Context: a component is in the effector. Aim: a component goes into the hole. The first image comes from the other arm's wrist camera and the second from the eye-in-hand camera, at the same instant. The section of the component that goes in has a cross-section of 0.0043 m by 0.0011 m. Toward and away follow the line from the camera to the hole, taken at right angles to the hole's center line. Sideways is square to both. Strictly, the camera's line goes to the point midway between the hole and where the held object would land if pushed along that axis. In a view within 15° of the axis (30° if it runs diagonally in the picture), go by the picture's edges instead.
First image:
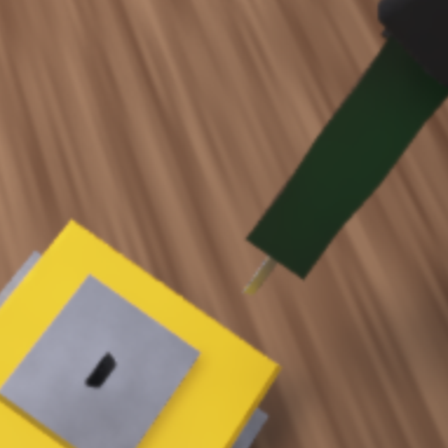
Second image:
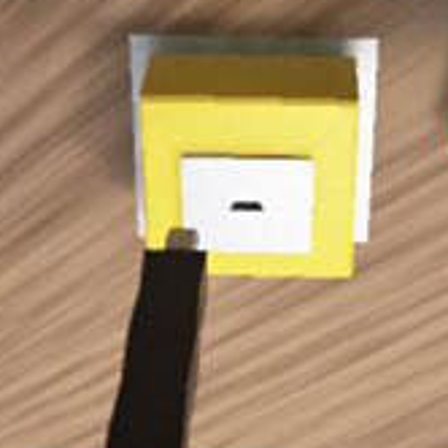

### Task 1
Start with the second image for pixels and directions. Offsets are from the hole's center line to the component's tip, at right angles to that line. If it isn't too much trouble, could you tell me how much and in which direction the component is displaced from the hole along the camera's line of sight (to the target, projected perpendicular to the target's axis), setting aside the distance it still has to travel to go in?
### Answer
7 mm toward the camera

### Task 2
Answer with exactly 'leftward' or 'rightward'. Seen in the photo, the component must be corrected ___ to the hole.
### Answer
rightward

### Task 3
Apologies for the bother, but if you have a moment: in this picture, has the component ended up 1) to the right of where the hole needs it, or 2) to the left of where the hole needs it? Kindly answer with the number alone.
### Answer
2

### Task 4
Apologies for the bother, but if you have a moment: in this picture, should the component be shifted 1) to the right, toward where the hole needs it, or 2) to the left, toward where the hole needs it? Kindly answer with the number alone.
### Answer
1
